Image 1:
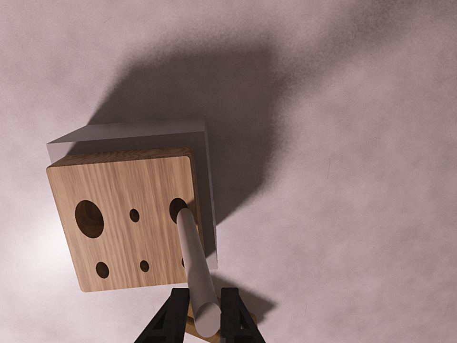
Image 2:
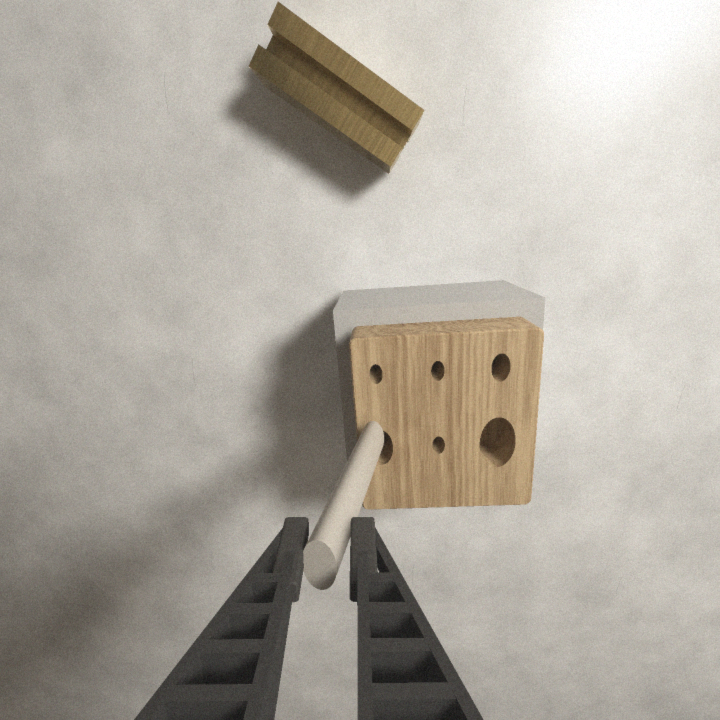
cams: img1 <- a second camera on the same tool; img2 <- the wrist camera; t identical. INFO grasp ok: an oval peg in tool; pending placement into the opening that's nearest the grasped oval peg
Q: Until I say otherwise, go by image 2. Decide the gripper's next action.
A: Tilt the oval peg's tail end 11 degrees right, pivoting on its leading end. Roll it 4 degrees counterclockwise, as seen from its tail end. Move the oval peg 3.5 mm right and 5.7 mm away from the camera. Then slide it straight in.
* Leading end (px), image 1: (185, 220)
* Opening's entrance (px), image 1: (179, 211)
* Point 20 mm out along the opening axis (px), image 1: (175, 228)
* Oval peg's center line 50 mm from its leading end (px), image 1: (197, 273)
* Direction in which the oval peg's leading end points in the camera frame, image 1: [-0.25, -0.34, 0.91]
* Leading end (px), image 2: (373, 438)
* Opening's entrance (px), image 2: (380, 447)
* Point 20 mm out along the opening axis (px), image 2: (381, 472)
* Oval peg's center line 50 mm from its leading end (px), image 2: (344, 505)
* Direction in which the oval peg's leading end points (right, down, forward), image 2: [0.23, -0.29, 0.93]
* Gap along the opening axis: 1.2 mm
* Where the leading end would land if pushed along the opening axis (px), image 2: (373, 436)
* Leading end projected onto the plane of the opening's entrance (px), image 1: (185, 219)
